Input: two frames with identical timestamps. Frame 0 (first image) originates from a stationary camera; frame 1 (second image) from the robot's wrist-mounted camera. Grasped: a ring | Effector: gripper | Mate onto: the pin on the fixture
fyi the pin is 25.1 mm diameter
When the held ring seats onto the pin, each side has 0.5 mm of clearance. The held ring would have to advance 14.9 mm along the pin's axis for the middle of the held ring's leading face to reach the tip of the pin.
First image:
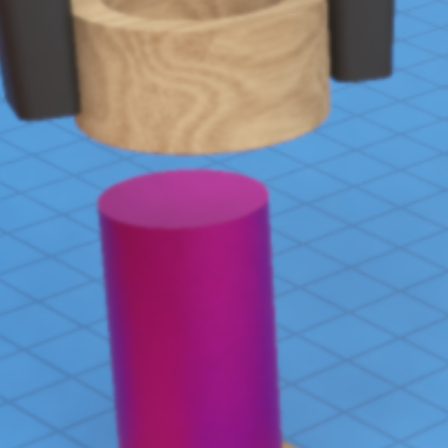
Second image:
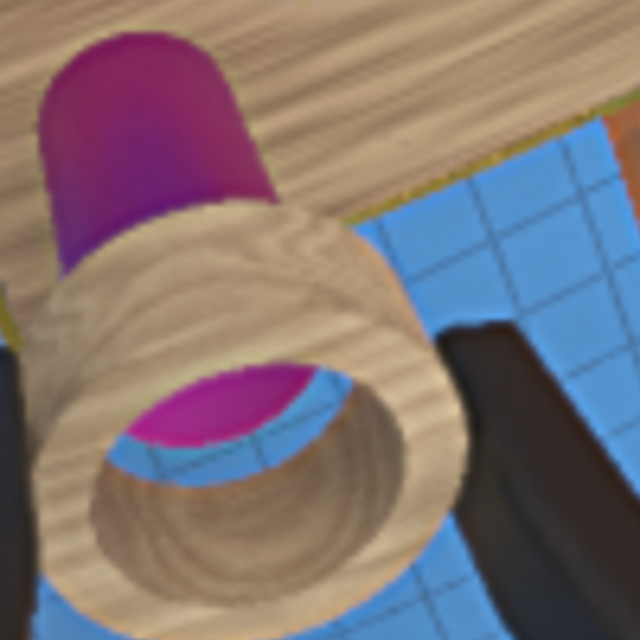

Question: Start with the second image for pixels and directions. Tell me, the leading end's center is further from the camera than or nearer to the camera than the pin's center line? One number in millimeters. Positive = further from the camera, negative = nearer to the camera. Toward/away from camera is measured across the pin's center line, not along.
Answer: -7.6

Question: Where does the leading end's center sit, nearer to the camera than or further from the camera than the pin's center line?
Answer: Nearer
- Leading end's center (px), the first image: (203, 113)
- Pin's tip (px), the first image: (183, 197)
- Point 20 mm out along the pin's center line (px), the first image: (174, 66)
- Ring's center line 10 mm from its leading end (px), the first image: (198, 46)
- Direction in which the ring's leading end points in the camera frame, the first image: [0.00, 0.91, 0.42]
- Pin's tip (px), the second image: (203, 349)
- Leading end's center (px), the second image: (216, 373)
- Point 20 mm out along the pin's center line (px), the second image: (238, 469)
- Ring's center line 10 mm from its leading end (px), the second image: (235, 438)
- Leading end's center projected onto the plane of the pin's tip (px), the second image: (190, 288)
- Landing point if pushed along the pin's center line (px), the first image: (209, 211)
